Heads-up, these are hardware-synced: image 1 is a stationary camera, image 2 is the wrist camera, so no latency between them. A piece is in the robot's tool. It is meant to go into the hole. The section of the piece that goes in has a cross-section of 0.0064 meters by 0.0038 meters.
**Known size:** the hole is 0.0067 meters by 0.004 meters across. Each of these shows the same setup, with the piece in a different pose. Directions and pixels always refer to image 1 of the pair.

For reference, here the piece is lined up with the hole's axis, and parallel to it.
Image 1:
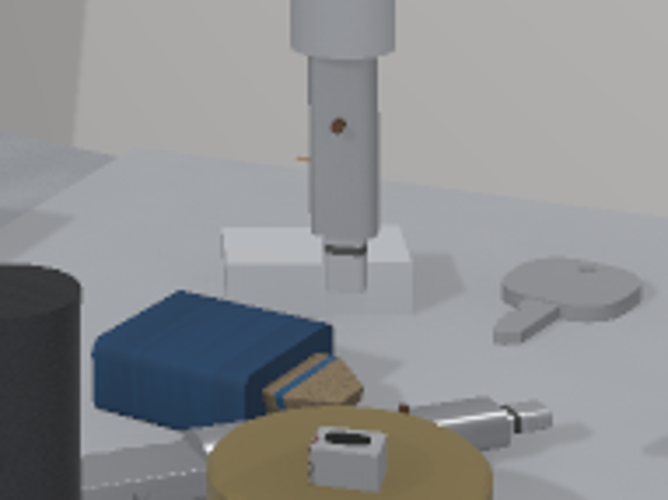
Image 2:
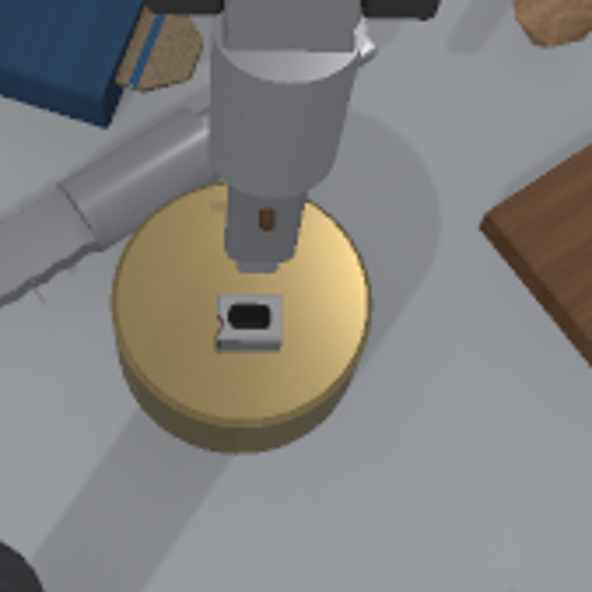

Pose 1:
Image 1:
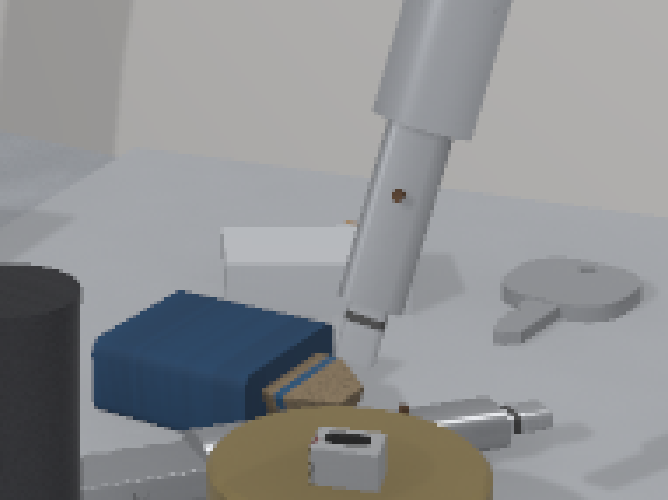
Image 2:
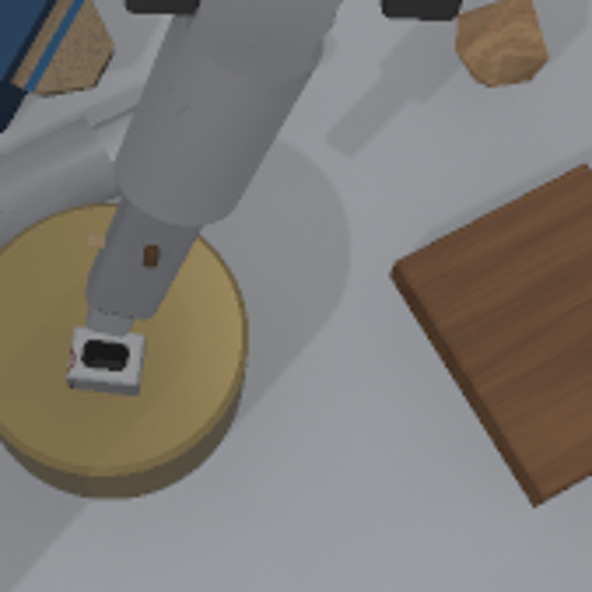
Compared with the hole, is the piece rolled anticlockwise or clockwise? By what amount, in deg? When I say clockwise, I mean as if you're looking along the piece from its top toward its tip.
0 deg
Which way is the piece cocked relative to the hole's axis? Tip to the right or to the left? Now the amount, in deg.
Left, 16 deg
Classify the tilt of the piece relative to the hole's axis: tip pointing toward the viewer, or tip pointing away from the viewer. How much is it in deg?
Toward, 9 deg
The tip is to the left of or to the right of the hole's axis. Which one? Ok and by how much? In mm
Right, 1 mm
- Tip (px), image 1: (353,360)
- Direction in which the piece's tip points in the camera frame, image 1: [-0.25, 0.96, 0.10]

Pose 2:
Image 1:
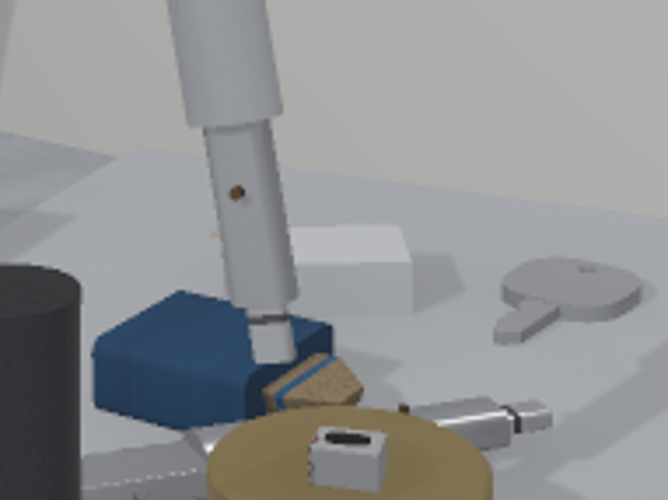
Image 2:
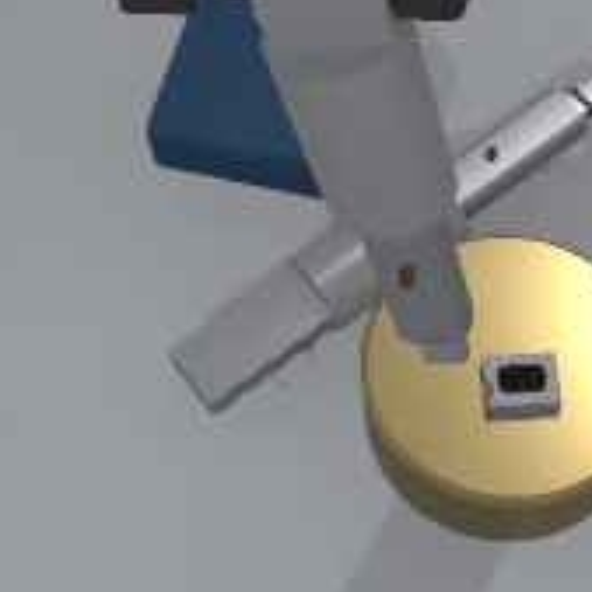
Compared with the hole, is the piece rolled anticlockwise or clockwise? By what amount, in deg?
Clockwise, 6 deg
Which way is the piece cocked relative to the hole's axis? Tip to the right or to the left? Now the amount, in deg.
Right, 8 deg
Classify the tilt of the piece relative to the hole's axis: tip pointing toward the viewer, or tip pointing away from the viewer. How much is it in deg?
Toward, 9 deg
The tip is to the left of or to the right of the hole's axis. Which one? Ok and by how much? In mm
Left, 11 mm
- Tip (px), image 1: (275,360)
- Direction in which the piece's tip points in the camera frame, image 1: [0.17, 0.99, 0.01]

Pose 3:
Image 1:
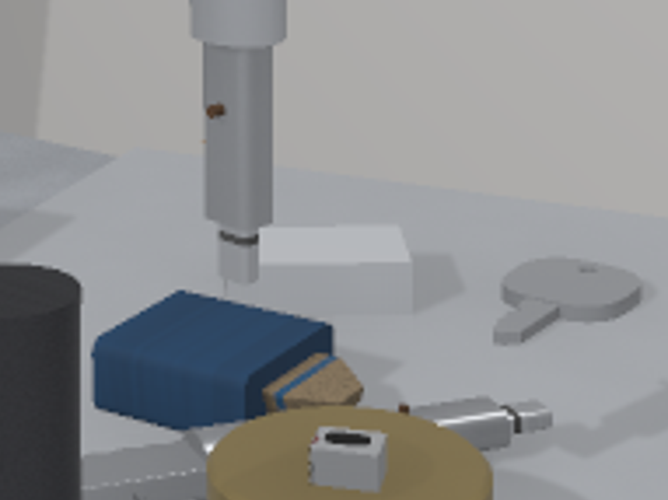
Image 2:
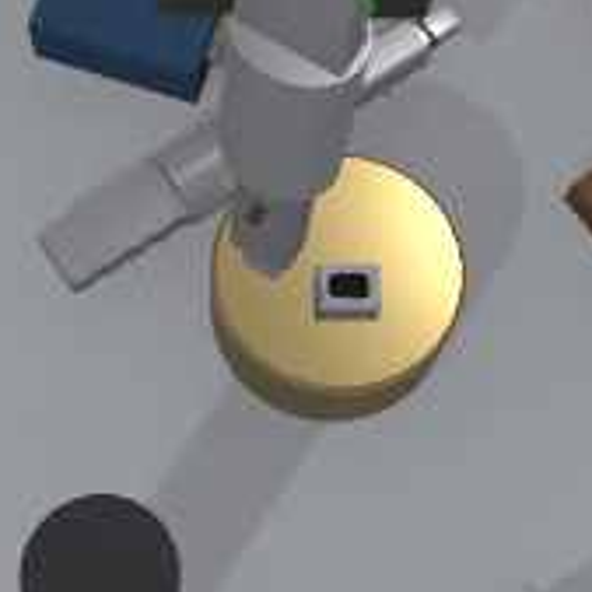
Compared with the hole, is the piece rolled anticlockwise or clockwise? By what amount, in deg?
Clockwise, 32 deg
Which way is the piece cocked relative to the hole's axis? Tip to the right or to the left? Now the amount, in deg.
Left, 1 deg
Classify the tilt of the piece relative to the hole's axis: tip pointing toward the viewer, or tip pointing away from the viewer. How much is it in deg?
Toward, 1 deg
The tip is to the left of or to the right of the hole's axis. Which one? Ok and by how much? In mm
Left, 17 mm
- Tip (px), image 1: (238,278)
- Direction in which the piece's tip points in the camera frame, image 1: [0.03, 0.98, 0.18]

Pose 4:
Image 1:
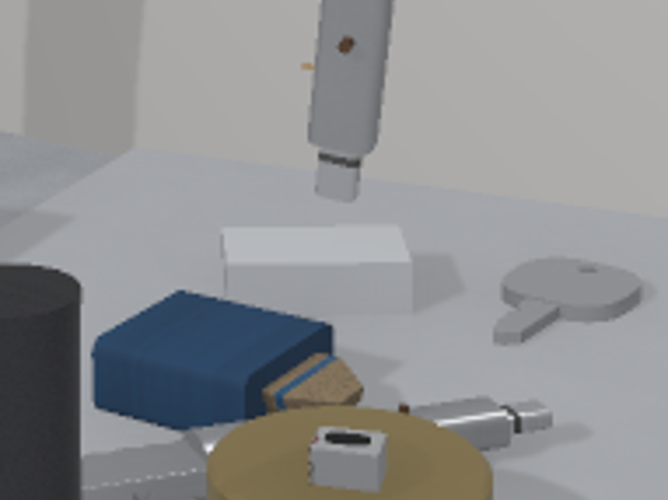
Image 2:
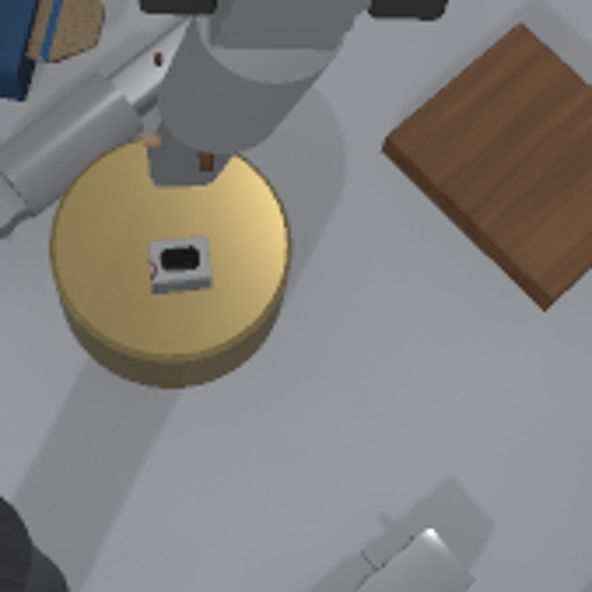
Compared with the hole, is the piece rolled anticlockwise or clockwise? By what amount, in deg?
Clockwise, 4 deg
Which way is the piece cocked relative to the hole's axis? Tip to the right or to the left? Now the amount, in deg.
Left, 6 deg
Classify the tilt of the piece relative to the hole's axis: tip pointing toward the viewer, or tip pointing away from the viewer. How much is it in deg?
Away, 11 deg
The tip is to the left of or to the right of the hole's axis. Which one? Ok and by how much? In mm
Left, 1 mm
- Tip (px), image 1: (336,194)
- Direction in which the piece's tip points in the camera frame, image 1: [-0.01, 0.92, 0.39]
